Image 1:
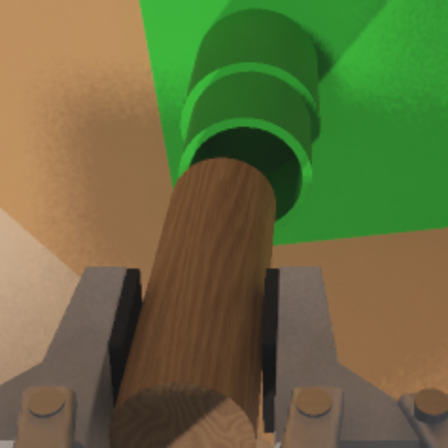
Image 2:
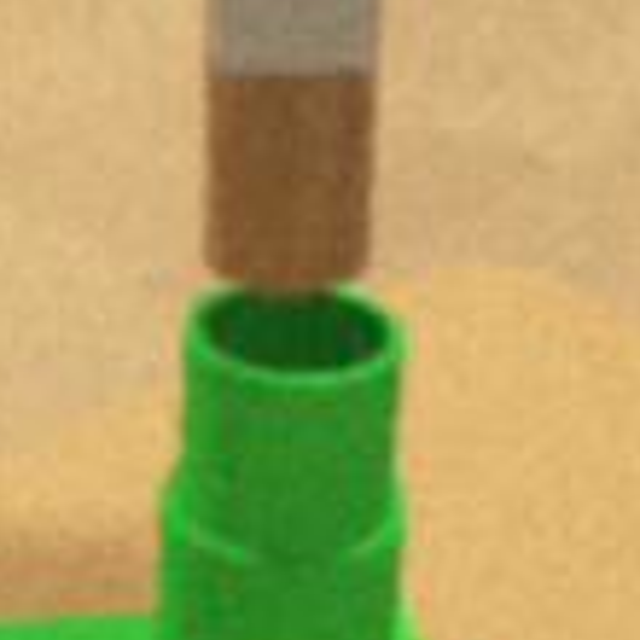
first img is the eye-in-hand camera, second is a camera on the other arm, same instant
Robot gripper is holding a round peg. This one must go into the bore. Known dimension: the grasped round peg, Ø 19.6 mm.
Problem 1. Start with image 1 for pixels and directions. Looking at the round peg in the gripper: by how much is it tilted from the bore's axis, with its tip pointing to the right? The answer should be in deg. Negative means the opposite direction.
1

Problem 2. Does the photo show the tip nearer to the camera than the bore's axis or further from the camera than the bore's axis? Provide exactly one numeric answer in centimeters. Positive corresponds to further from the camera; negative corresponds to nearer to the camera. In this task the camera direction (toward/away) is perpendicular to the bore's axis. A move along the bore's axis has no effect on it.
0.2

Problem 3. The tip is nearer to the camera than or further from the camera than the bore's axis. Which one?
Further

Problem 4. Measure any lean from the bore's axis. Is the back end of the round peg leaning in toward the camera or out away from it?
away

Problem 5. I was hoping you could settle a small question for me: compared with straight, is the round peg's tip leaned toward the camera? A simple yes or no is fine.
Yes

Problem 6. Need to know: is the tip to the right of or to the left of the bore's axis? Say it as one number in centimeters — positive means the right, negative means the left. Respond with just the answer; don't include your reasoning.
-0.4

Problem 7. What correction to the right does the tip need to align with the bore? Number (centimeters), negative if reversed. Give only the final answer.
0.4

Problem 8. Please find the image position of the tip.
[223, 204]

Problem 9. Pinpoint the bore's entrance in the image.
[245, 178]

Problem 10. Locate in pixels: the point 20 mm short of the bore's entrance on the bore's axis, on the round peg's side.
[239, 235]

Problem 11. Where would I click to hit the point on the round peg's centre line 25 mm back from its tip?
[209, 286]

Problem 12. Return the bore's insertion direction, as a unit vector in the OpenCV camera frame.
[0.00, -0.32, 0.95]

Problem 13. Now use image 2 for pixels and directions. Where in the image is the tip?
[286, 256]

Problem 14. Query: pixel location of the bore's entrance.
[294, 328]

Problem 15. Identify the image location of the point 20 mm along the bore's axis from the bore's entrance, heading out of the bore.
[305, 169]

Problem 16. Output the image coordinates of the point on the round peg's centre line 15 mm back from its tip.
[289, 136]

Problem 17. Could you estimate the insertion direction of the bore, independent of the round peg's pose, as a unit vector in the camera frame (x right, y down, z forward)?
[-0.05, 0.92, 0.39]

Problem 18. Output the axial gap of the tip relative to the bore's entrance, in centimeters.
0.7

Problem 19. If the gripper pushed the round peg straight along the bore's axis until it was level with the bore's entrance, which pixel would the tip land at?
[282, 313]

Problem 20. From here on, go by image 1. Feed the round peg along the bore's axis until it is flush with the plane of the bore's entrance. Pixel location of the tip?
[226, 184]
